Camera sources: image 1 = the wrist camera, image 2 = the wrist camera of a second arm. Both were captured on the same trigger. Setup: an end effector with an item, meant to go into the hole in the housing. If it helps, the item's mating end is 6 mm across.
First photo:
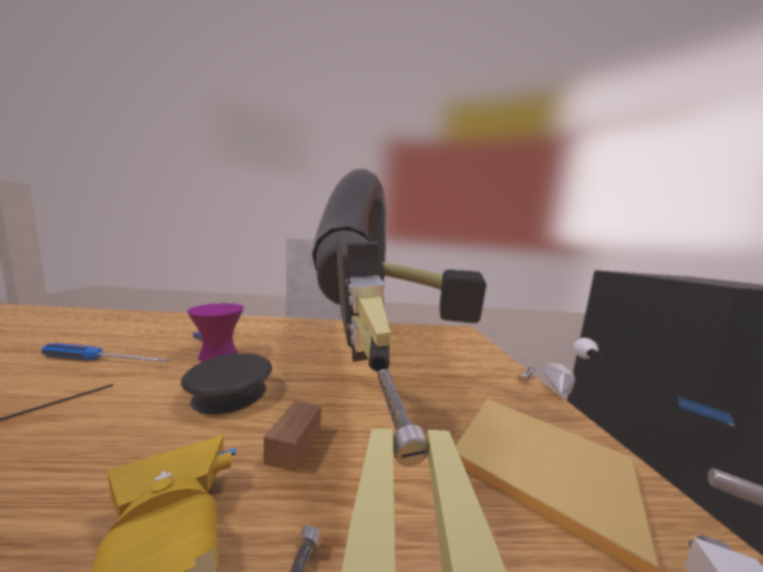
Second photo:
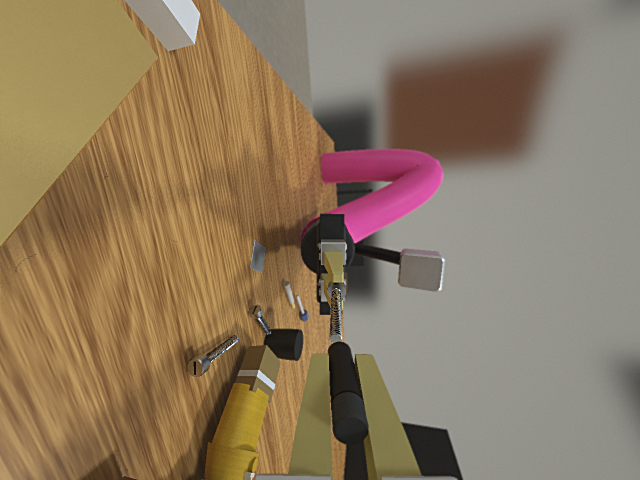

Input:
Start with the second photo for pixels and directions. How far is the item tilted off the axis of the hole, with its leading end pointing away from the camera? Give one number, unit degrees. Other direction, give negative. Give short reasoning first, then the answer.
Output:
Leading end at (335, 339)
30 mm back along its center line: (336, 296)
If it were straight, that would be at (331, 308)
The difference has a component of 11.1 px closer to the camera
At about 1.61 px/mm, that's 11.1 / 1.61 = 6.9 mm
Its back end leans asin(6.9 / 30) = 13° that way, so its leading end points farther from the camera
So: 13
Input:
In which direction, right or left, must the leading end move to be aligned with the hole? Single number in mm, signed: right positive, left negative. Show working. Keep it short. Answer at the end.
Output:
Leading end at (335, 339), hole at (339, 351)
Gap along the axis ≈ 5.7 mm
Pushed straight in, it lands at (336, 347)
Its miss has a component of 1.7 px left
Scale that way ≈ 2.33 px/mm
Offset = 1.7 / 2.33 = 0.7 mm
So: 0.7
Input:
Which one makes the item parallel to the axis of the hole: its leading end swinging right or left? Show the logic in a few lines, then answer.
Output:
Leading end at (335, 339)
30 mm back along its center line: (336, 296)
If it were straight, that would be at (331, 308)
The difference has a component of 6.5 px right
At about 1.71 px/mm, that's 6.5 / 1.71 = 3.8 mm
Its back end leans asin(3.8 / 30) = 7° that way, so its leading end points left
So: Right
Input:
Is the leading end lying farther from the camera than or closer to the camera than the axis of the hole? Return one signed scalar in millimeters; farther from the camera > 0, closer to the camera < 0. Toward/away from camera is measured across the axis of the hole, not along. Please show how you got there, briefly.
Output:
The second photo: leading end at (335, 339), hole at (339, 351)
The first photo: leading end at (383, 374), hole at (379, 364)
Let g be the gap along the axis, d the offset away from the second photo's camera, and s the offset to the right in the second photo
s ≈ -0.7 mm
In the second photo it looks 5.3 mm out along the axis: 0.6 g - 0.8 d = 5.3
In the first photo it looks 2.2 mm across the axis (right is positive): -0.99 d + 0.11 s = 2.2
Solving: g = 5.8 mm, d = -2.3 mm
So: -2.3
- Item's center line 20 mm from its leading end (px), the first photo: (395, 407)
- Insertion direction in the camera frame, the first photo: [0.03, -0.39, 0.92]
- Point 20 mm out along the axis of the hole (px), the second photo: (335, 326)
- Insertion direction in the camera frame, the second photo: [0.01, 0.16, -0.99]
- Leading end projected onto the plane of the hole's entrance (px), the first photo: (383, 365)
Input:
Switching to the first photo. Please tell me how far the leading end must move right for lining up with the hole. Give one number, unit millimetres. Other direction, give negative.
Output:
-2.2
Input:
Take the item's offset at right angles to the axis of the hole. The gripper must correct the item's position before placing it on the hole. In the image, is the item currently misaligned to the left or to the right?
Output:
To the right
